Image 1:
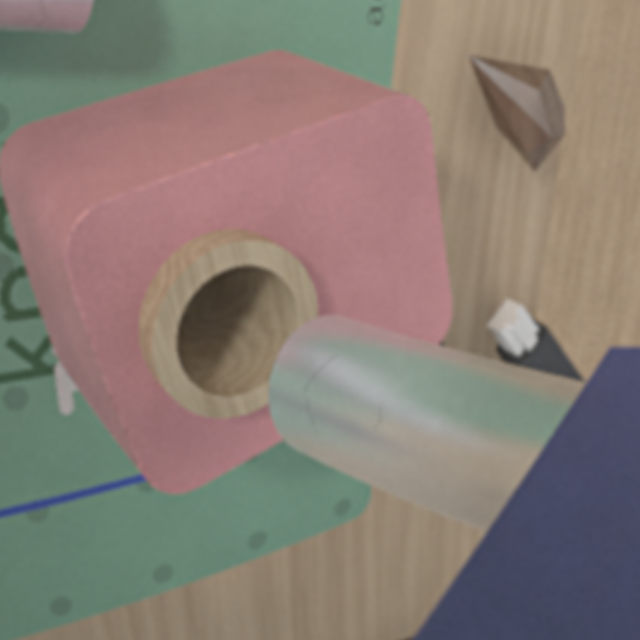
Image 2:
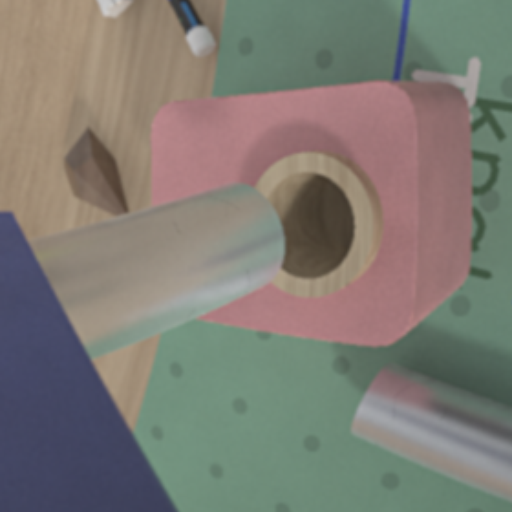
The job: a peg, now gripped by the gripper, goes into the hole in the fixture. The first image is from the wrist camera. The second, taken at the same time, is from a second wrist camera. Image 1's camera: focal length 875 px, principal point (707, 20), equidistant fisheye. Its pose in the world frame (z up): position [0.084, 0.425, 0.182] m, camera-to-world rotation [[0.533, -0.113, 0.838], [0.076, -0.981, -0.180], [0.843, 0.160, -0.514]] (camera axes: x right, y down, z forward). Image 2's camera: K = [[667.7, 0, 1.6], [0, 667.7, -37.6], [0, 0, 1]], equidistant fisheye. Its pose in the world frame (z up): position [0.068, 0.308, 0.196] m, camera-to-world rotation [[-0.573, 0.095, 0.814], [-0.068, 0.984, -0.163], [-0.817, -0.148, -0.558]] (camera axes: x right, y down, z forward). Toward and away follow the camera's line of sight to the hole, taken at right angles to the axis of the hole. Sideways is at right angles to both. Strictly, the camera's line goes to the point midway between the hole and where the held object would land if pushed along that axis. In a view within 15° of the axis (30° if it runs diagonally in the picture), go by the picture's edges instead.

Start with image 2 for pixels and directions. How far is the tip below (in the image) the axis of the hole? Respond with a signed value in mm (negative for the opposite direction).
-2

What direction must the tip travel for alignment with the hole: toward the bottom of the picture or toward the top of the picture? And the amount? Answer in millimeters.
down, 2 mm

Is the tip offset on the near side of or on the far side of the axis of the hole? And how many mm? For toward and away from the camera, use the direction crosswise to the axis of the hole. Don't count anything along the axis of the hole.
far side, 3 mm

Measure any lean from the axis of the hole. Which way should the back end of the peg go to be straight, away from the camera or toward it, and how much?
Toward the camera, 10 degrees.

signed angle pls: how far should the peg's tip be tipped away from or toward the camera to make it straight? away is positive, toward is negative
+10°

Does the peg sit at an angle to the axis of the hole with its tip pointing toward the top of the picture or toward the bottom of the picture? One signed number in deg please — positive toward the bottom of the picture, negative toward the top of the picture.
-5
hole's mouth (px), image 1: (239, 332)
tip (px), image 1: (326, 385)
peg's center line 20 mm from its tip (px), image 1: (414, 419)
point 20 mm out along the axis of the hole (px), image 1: (299, 382)
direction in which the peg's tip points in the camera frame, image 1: [-0.91, 0.01, 0.43]
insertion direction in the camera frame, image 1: [-0.84, -0.16, 0.51]
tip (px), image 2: (241, 236)
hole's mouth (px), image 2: (306, 226)
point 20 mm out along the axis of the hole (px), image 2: (260, 240)
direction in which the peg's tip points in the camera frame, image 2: [0.88, -0.02, 0.47]
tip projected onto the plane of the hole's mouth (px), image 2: (294, 221)
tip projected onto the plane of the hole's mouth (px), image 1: (255, 329)

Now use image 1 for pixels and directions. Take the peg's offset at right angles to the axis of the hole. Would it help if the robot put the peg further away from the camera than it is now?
No

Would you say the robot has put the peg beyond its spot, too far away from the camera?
Yes
